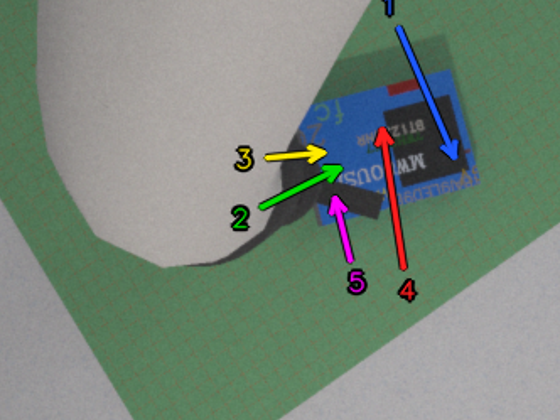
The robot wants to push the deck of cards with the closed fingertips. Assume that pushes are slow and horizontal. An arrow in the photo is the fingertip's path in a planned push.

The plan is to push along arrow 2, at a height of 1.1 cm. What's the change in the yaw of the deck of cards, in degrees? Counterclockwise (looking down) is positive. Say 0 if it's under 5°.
0
